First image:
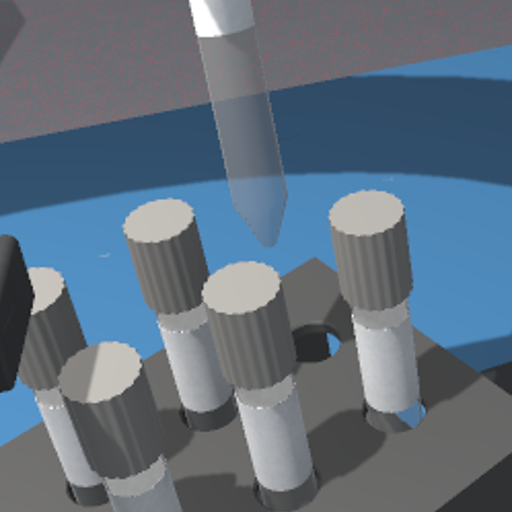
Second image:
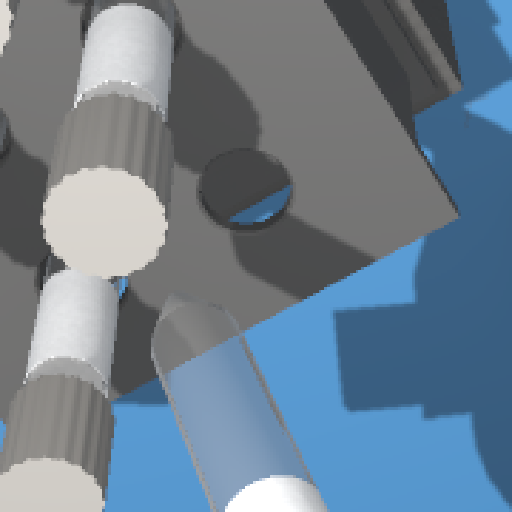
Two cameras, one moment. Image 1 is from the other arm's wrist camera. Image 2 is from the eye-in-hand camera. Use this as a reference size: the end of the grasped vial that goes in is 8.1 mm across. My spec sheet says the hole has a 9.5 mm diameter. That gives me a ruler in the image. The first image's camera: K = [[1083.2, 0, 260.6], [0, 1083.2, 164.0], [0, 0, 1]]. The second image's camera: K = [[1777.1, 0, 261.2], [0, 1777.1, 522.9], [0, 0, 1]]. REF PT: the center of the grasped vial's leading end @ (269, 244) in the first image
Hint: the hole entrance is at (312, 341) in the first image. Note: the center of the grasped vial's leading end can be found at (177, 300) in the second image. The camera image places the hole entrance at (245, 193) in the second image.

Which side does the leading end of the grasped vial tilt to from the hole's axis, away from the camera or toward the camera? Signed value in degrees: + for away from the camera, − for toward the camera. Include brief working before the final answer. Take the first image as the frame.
If it were straight, the grasped vial would be seen about 53° from end-on
It's seen about 67° from end-on
Its tail end leans 67 - 53 = 14° away from the camera, so its leading end points toward the camera
=> -14
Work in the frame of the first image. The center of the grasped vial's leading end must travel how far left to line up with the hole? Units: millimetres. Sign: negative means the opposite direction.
-3.5
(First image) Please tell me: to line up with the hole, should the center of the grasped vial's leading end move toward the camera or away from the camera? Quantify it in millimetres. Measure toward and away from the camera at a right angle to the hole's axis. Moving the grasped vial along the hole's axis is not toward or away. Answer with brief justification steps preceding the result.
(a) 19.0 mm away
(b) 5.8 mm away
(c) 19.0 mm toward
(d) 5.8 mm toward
The first image: leading end at (269, 244), hole at (312, 341)
The second image: leading end at (177, 300), hole at (245, 193)
Let g be the gap along the axis, d the offset away from the first image's camera, and s the offset to the right in the first image
s ≈ -3.5 mm
In the first image it looks 15.1 mm out along the axis: 0.73 g + 0.68 d + 0.01 s = 15.1
In the second image it looks -6.0 mm across the axis (right is positive): 1.0 d + 0.06 s = -6.0
Solving: g = 26.1 mm, d = -5.8 mm
=> b
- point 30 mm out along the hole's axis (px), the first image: (283, 196)
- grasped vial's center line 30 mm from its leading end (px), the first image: (230, 50)
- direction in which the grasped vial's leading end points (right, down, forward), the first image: [0.19, 0.93, 0.31]
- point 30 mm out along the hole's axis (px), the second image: (243, 355)
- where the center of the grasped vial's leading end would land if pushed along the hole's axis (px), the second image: (187, 164)
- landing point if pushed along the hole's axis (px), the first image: (296, 369)
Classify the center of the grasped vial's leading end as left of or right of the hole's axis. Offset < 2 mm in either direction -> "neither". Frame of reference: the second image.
left
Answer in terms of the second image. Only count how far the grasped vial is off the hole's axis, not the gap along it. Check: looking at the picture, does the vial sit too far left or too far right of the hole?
Too far left
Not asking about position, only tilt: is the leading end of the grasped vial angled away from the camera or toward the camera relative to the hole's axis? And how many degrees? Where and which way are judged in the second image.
away, 1°
